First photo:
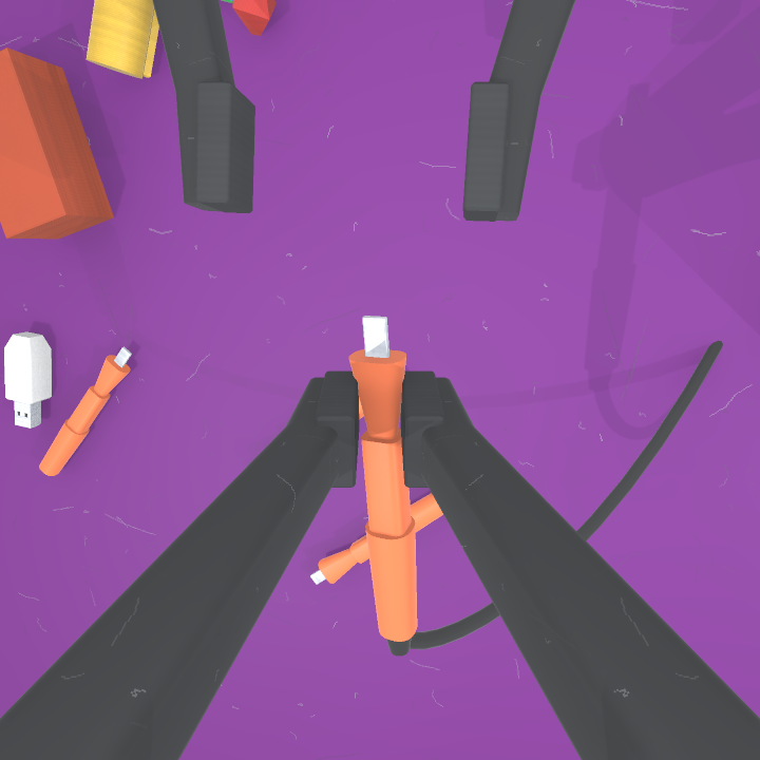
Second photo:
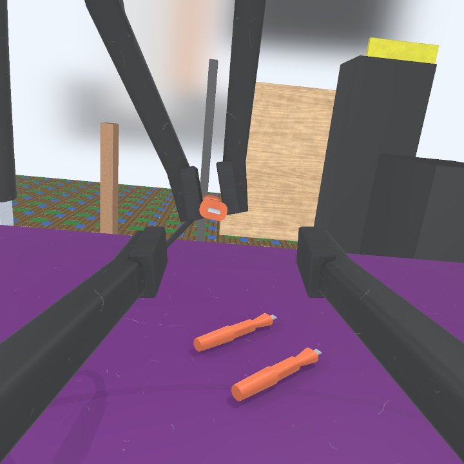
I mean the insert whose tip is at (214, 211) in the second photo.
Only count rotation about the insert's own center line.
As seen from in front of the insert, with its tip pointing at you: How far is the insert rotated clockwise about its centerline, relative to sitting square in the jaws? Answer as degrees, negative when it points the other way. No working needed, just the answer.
23
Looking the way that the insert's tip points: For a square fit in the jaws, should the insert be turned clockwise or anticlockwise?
clockwise
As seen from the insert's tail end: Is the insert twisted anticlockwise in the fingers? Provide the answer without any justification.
yes
